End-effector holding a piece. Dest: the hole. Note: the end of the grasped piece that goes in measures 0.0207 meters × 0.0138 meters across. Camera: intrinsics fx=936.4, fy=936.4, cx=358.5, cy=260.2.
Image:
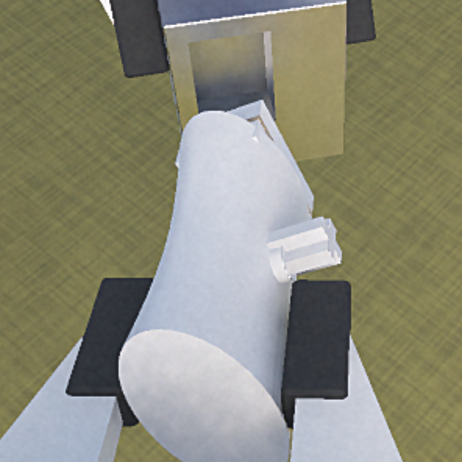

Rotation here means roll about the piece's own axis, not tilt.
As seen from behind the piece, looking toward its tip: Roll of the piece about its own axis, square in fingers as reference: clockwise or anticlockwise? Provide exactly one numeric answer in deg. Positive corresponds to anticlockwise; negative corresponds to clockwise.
22
